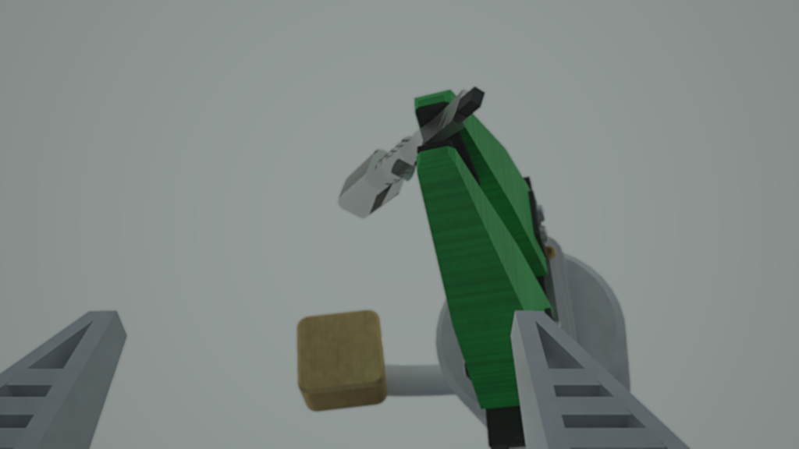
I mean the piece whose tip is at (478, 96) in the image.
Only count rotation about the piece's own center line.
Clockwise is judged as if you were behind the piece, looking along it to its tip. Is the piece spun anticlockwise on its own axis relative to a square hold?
yes

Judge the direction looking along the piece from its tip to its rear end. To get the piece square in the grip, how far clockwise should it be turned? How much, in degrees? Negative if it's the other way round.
-14

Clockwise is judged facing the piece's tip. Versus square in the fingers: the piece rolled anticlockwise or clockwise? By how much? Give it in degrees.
clockwise, 14°

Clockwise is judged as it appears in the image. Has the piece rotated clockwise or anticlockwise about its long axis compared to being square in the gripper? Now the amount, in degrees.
clockwise, 14°
